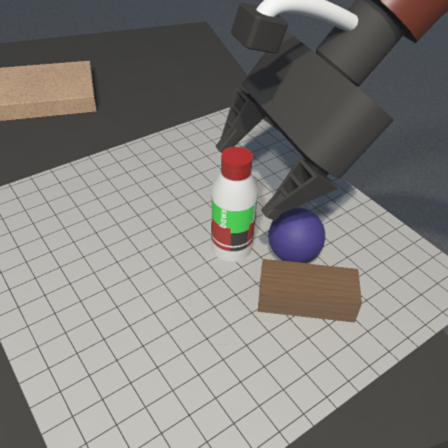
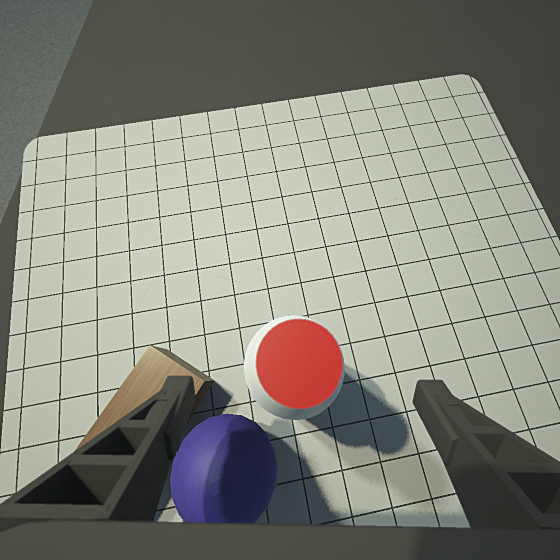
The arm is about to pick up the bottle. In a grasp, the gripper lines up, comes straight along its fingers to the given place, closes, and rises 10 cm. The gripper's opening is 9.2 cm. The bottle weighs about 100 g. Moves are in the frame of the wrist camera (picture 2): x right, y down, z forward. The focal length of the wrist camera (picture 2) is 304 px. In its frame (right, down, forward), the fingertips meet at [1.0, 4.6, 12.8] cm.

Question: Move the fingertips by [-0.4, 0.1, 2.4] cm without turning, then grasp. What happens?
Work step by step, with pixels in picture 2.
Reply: Open fingertips: [201, 372] and [385, 375]
Their height above the table: 5.8 cm
Way in: clear.
The fingers overlap it by 3.1 cm from their tips.
Width at the pads: 4.2 cm
Once gripped, the pads press on it head-on.
Weight: about 100 g
Center of mass: [291, 367]
The pads can hold that.
Answer: It's held firmly, and lifts cleanly.

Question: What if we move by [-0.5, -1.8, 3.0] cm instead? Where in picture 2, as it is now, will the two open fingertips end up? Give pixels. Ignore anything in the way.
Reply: [201, 332] and [378, 335]

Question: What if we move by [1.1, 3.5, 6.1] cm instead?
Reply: [239, 409] and [388, 412]

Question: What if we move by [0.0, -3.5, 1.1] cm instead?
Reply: [201, 301] and [403, 304]

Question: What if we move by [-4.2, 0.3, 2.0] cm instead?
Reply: [119, 378] and [308, 381]

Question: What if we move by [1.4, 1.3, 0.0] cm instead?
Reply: [228, 418] and [447, 421]

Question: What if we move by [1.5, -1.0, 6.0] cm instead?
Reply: [246, 337] and [395, 339]

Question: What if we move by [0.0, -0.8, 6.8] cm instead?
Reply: [224, 337] and [367, 339]

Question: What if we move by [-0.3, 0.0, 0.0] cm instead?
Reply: [188, 387] and [407, 391]
